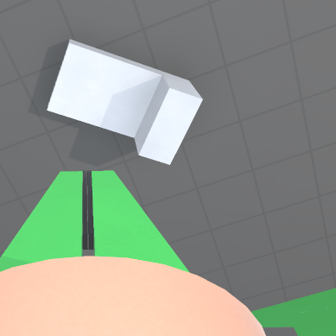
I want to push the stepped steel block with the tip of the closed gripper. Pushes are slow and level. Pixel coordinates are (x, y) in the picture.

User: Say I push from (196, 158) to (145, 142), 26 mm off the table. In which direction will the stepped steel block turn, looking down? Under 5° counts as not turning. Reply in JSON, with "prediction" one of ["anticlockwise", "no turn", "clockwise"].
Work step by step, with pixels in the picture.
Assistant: In the picture, it goes mostly left.
The center of mass is at (135, 104). Projected to the push's height, it's at (137, 110).
The push's line passes below the center of mass.
Pushing left, below the center of mass, turns it clockwise.
Answer: {"prediction": "clockwise"}
